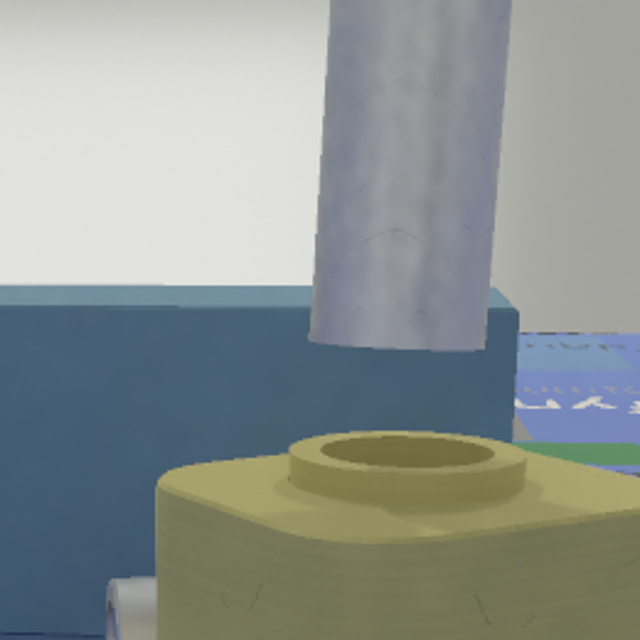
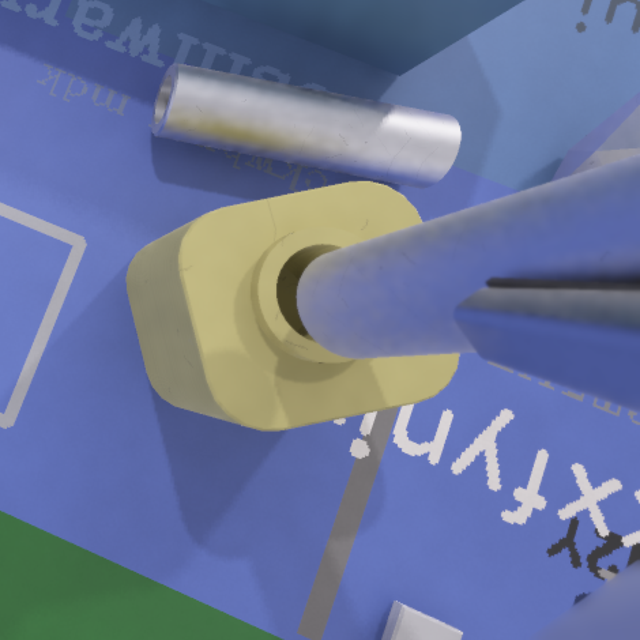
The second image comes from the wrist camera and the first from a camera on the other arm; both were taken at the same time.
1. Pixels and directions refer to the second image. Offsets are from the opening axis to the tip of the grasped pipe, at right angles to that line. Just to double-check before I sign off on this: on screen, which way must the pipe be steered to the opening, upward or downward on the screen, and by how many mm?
Upward, 2.3 mm
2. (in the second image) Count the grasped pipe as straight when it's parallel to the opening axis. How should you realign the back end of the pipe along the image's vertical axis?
Tilt it down
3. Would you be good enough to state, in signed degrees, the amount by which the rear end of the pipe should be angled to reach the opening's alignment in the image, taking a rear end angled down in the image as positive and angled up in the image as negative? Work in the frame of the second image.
+3°
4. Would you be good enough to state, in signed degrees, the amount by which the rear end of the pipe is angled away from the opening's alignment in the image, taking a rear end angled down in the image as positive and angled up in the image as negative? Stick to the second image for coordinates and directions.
-3°
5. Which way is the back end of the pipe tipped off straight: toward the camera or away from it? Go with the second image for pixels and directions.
The back end is tipped away from the camera.
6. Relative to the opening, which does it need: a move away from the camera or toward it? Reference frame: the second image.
away
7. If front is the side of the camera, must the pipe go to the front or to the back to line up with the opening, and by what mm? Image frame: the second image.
To the back, 3.5 mm.
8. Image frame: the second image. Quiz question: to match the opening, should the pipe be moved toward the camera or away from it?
Away from it
